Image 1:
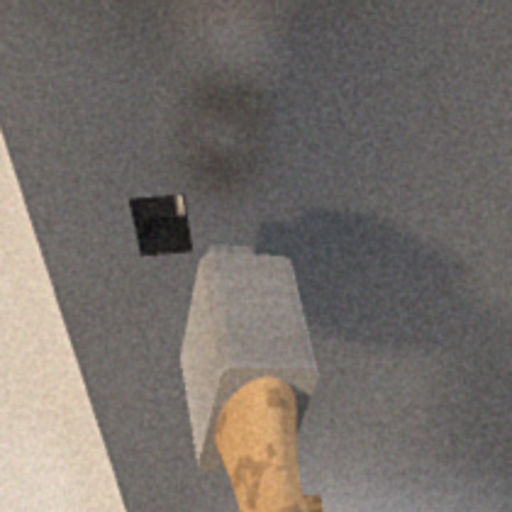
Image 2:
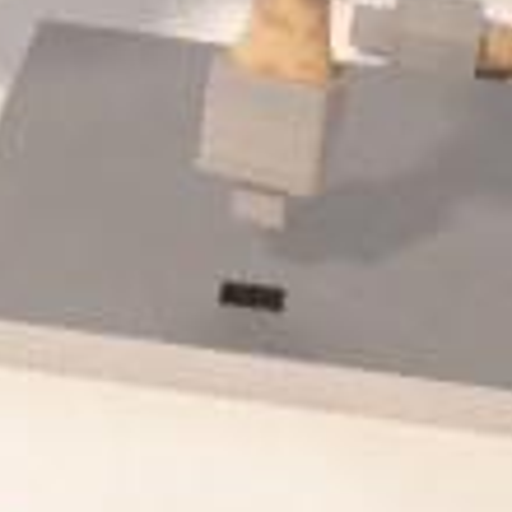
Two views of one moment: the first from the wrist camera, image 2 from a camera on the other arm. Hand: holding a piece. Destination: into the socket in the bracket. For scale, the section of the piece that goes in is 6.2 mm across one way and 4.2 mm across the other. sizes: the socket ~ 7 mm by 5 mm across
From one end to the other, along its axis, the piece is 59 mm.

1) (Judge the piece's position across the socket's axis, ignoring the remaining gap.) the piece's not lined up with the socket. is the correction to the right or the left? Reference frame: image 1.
to the left

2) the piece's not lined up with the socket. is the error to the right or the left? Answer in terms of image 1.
to the right

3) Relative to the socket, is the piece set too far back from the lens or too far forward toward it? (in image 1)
Too far forward toward the lens, 0.9 mm.

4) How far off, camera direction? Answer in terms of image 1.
0.9 mm too close to the camera.

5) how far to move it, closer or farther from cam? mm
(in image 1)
farther, 0.9 mm

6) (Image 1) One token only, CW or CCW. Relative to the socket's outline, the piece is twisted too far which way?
CW

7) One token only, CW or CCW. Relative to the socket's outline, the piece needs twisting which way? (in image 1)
CCW

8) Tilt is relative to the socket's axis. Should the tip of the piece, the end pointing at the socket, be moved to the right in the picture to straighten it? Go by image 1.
Yes

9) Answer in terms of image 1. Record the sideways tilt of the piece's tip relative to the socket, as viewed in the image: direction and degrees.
Left, 5°
